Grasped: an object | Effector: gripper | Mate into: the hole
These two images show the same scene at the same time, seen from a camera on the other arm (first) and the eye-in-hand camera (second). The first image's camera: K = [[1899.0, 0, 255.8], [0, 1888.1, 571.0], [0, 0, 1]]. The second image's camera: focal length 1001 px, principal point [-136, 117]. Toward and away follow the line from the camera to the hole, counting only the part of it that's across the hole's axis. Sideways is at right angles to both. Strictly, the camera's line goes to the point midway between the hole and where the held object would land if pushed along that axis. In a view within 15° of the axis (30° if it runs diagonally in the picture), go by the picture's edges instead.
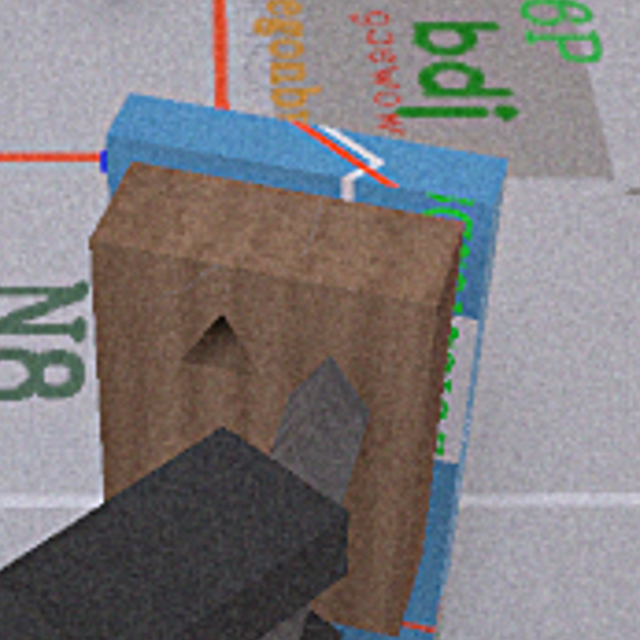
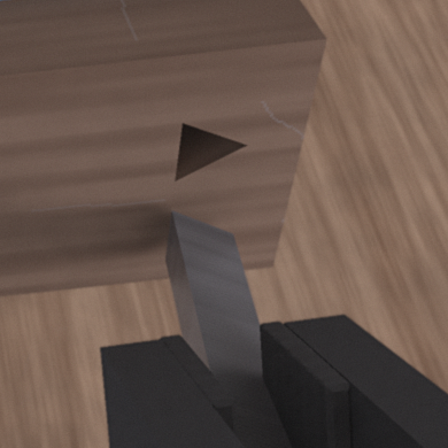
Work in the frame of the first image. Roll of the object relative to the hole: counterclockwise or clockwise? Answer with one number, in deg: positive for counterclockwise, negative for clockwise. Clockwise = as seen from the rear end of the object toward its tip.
0
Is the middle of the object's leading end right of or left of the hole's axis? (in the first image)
Right
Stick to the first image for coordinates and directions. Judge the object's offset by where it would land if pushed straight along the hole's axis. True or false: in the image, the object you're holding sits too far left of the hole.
False
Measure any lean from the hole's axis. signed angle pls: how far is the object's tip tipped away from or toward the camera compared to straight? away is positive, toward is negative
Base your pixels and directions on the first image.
-6°
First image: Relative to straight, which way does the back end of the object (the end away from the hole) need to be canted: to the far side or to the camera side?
Camera side
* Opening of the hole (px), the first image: [221, 350]
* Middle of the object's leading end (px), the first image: [330, 387]
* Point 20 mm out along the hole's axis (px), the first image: [168, 472]
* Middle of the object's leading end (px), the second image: [189, 234]
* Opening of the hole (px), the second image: [201, 150]
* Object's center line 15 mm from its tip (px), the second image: [214, 330]
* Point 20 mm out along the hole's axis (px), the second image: [259, 276]
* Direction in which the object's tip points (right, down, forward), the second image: [0.06, -0.65, 0.75]
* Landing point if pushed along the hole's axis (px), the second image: [185, 224]
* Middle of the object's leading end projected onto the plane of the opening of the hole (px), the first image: [334, 377]
